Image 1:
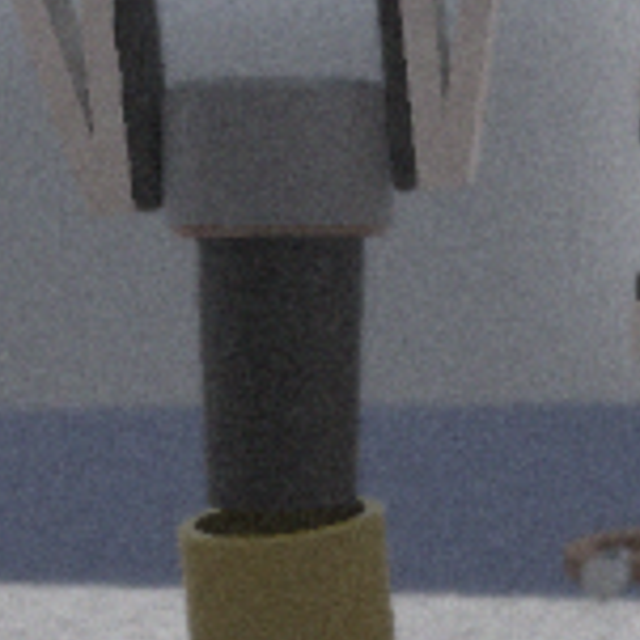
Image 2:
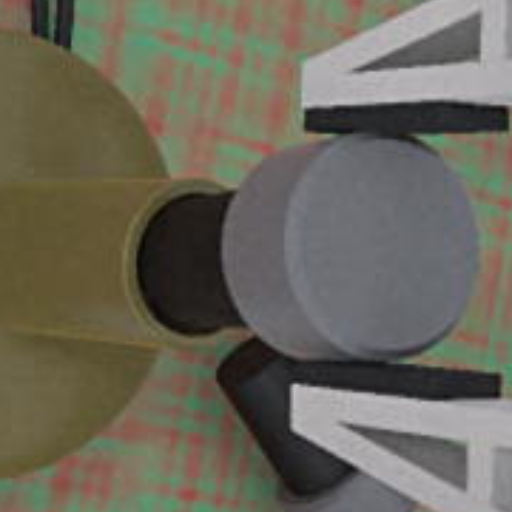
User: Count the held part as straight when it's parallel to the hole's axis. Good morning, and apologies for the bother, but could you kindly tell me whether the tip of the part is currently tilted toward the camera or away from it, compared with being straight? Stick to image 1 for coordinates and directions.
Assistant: Toward
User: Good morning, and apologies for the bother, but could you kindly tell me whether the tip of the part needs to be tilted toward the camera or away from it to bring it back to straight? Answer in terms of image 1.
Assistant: Away
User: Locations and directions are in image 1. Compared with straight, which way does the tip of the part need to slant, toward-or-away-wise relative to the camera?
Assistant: Away from the camera
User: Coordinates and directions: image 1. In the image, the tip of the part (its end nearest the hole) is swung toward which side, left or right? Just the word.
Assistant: left
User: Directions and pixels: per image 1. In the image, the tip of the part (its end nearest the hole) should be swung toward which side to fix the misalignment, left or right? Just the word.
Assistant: right
